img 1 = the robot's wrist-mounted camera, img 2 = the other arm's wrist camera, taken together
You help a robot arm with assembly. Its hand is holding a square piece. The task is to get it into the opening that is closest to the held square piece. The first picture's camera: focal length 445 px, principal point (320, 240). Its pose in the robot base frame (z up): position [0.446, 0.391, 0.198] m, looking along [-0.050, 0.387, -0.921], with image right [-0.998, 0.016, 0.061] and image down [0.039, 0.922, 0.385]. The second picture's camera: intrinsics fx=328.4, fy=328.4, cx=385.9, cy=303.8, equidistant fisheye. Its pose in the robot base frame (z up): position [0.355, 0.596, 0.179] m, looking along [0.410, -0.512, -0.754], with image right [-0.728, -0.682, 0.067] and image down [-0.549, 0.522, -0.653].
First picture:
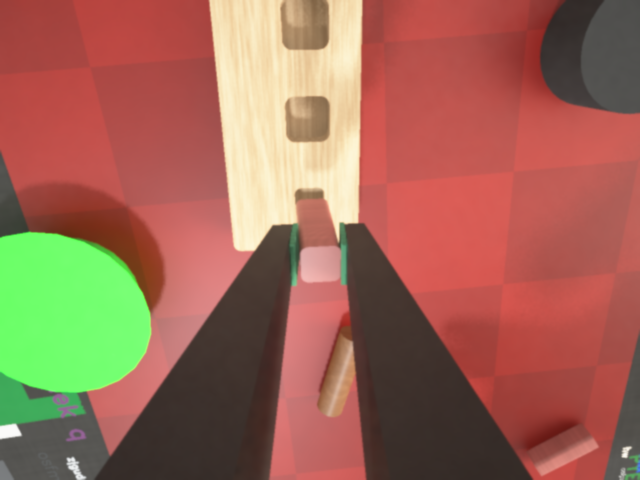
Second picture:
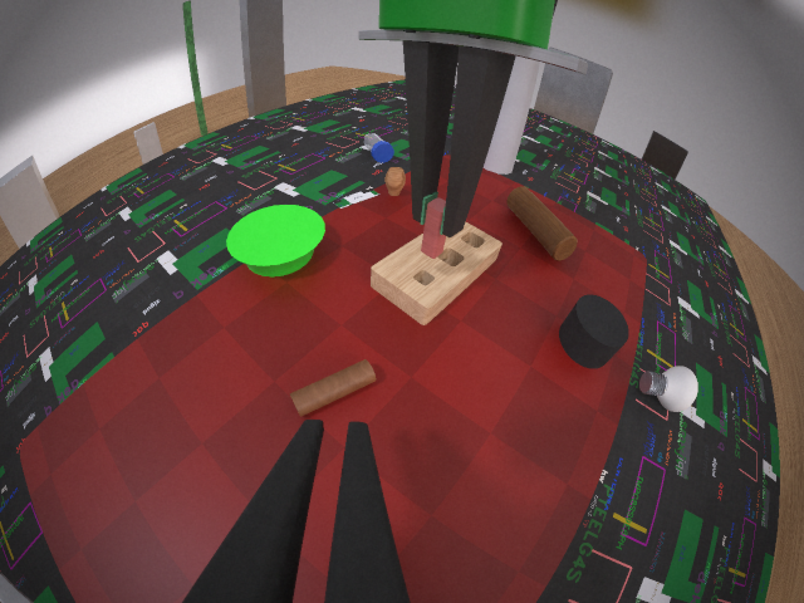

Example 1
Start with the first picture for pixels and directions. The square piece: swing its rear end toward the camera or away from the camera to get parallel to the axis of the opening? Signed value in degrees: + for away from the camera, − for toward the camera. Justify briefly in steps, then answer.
Tip at (312, 214)
30 mm back along its center line: (318, 252)
If it were straight, that would be at (316, 246)
The difference has a component of 6.5 px away from the camera
At about 2.93 px/mm, that's 6.5 / 2.93 = 2.2 mm
Its rear end leans asin(2.2 / 30) = 4° that way, so its tip points toward the camera
Final answer: -4
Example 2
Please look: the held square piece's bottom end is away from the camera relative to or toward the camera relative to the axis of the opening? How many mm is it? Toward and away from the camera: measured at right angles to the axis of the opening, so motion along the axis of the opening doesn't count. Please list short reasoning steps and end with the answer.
The first picture: tip at (312, 214), opening at (309, 202)
The second picture: tip at (432, 250), opening at (424, 277)
Let g be the gap along the axis, d the offset away from the first picture's camera, and s the offset to the right in the first picture
s ≈ 0.4 mm
In the first picture it looks 4.5 mm out along the axis: 0.31 g + 0.95 d = 4.5
In the second picture it looks 18.8 mm out along the axis: 0.73 g - 0.62 d - 0.28 s = 18.8
Solving: g = 23.4 mm, d = -2.9 mm
Final answer: toward, 2.9 mm
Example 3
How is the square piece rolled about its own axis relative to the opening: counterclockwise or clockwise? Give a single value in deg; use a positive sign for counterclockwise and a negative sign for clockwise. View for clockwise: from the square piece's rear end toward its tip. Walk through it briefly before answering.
Across its tip, its midline runs from (296, 214) to (328, 213)
Matched to the opening, that would run from (296, 214) to (328, 213)
So it's rolled about 0°
Final answer: 0
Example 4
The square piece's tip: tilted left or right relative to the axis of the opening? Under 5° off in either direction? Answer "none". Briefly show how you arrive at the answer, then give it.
Tip at (312, 214)
30 mm back along its center line: (318, 252)
If it were straight, that would be at (316, 246)
The difference has a component of 1.3 px right
At about 3.21 px/mm, that's 1.3 / 3.21 = 0.4 mm
Its rear end leans asin(0.4 / 30) = 1° that way, so its tip points left
Final answer: none
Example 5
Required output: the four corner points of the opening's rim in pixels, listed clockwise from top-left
(294, 188), (324, 187), (324, 215), (295, 216)
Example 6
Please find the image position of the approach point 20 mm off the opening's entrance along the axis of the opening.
(311, 218)
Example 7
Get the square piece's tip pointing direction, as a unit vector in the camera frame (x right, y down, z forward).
[-0.08, -0.45, 0.89]
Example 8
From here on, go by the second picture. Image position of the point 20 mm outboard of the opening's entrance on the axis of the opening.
(428, 256)
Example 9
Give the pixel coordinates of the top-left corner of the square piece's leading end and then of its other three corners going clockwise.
(419, 250), (430, 242), (444, 251), (433, 259)
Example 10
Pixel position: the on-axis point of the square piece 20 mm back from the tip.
(436, 227)
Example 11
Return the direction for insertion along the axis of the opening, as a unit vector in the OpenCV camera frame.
[-0.07, 0.65, 0.75]
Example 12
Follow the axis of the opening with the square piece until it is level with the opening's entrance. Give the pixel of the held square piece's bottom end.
(426, 275)
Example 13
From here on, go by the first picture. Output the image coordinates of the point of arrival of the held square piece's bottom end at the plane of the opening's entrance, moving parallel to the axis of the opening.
(309, 195)
